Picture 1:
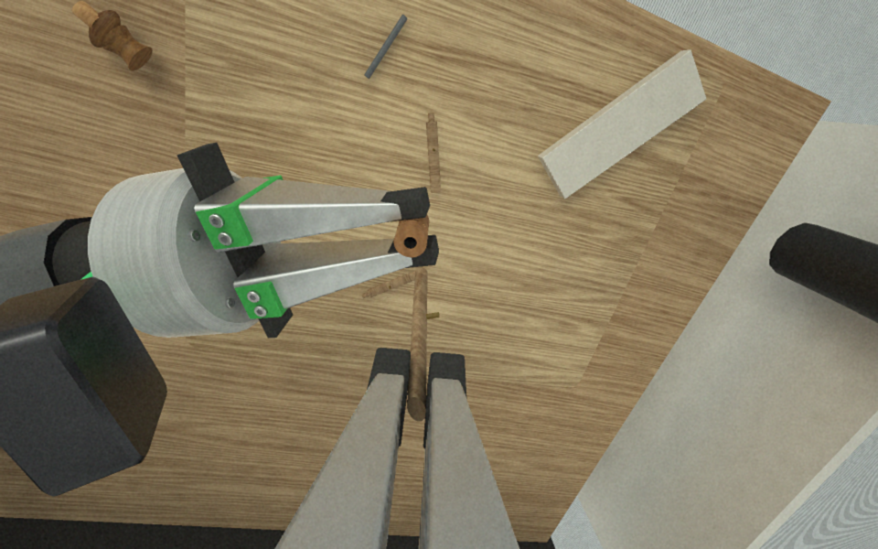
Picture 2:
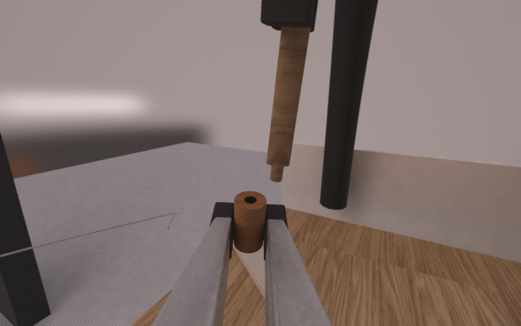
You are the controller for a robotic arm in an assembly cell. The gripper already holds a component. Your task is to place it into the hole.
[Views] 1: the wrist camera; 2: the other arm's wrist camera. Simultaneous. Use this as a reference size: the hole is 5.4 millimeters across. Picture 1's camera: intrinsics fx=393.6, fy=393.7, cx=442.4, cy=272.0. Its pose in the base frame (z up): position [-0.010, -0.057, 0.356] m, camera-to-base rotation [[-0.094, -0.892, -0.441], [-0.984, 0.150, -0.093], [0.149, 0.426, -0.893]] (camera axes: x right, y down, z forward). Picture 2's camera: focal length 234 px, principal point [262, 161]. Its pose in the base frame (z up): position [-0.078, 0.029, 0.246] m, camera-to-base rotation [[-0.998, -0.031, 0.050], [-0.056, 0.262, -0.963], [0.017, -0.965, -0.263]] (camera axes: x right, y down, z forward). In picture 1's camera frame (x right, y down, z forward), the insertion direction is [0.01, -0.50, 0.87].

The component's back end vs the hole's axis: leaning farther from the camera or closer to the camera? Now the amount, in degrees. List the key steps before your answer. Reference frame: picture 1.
If it were straight, the component would be seen about 30° from end-on
It's seen about 31° from end-on
Its back end leans 31 - 30 = 1° farther from the camera, so its tip points closer to the camera
Final answer: farther, 1°
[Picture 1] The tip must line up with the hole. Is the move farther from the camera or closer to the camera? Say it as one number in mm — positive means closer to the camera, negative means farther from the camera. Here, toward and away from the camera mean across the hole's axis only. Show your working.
Picture 1: tip at [421, 273], hole at [410, 242]
Picture 2: tip at [275, 179], hole at [250, 199]
Let g be the gap along the axis, d the offset away from picture 1's camera, and s the offset to the right in picture 1
s ≈ 6.4 mm
In picture 1 it looks 11.0 mm out along the axis: 0.44 g + 0.9 d - 0.04 s = 11.0
In picture 2 it looks 8.8 mm out along the axis: 0.82 g - 0.19 d + 0.53 s = 8.8
Solving: g = 8.5 mm, d = 8.3 mm
Final answer: 8.3
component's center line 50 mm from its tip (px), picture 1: [418, 361]
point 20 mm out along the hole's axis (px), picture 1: [405, 266]
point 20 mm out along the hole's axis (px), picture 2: [252, 156]
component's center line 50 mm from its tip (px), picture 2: [293, 46]
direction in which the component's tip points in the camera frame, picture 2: [-0.10, 0.92, 0.39]
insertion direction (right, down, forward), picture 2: [-0.06, 0.90, 0.42]
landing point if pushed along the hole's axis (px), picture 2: [274, 196]
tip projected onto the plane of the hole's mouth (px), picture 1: [422, 263]
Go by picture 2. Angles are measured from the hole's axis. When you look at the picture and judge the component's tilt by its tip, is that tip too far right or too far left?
The tip is too far left.
